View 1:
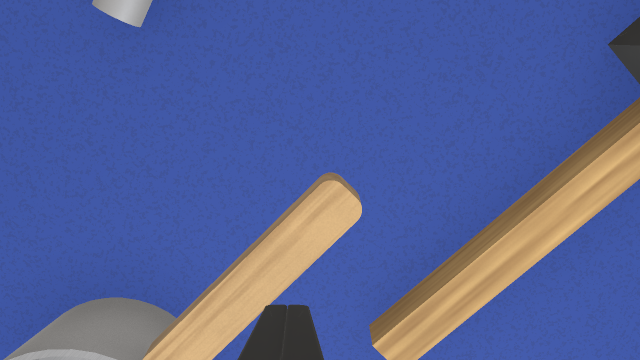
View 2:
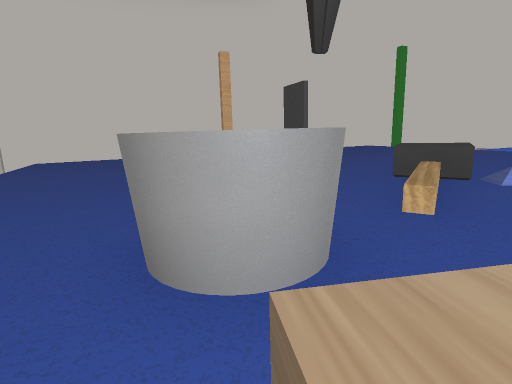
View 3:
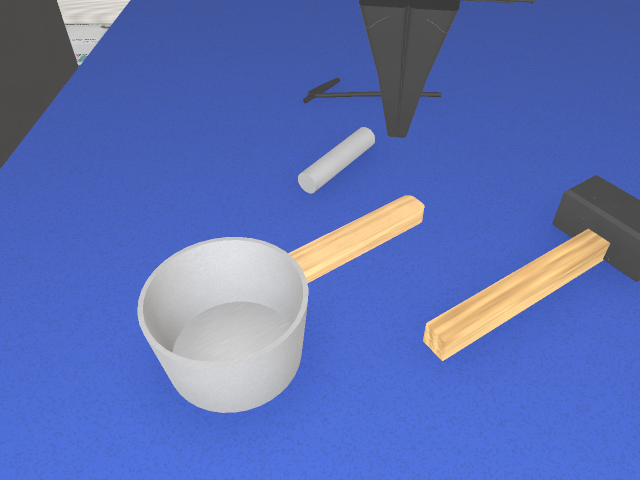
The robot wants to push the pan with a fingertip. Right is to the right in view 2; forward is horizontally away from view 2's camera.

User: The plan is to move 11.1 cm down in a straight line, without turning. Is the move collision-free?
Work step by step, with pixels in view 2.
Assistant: Path of the gripper's tip: (319, 53) to (318, 174)
Height above the table: 13.4 cm to 2.2 cm
After 7.1 cm, a finger hits the pan at (319, 133).
Answer: No
